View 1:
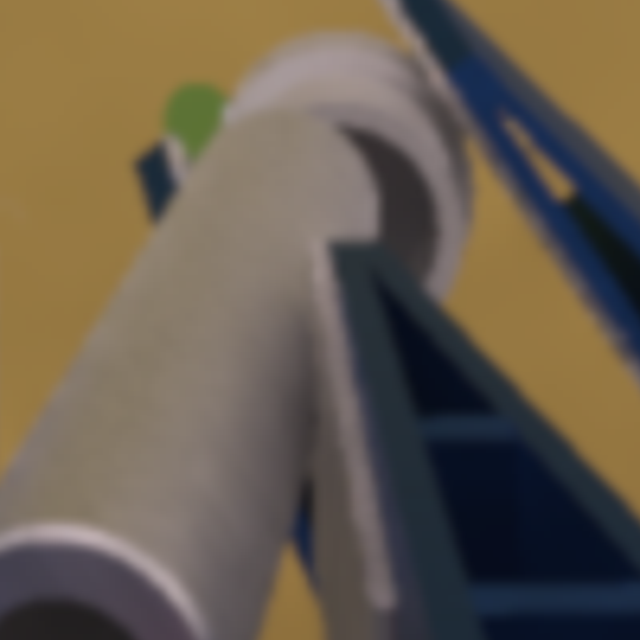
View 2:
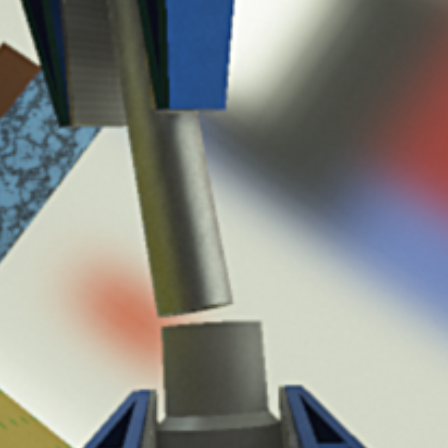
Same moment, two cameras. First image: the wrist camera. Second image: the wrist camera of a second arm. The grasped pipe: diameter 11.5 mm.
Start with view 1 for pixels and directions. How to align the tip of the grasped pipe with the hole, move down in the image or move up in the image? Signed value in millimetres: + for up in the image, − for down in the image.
-1.4

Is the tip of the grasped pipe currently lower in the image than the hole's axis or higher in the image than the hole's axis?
Higher

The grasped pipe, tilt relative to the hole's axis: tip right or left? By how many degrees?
Right, 5.7 deg

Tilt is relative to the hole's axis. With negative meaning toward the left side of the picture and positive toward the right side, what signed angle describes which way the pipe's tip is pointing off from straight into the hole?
+5.7°

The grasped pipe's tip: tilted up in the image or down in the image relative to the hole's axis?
Up
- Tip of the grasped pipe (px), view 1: [282, 208]
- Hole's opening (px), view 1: [343, 226]
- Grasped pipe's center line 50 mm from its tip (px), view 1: [139, 532]
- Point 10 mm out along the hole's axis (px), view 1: [344, 262]
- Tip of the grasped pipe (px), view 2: [195, 310]
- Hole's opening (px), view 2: [211, 324]
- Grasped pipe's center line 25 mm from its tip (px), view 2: [167, 149]
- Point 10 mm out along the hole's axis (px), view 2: [206, 253]
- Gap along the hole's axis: 2.3 mm
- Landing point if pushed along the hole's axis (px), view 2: [196, 326]
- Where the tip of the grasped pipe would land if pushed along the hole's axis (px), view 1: [283, 201]
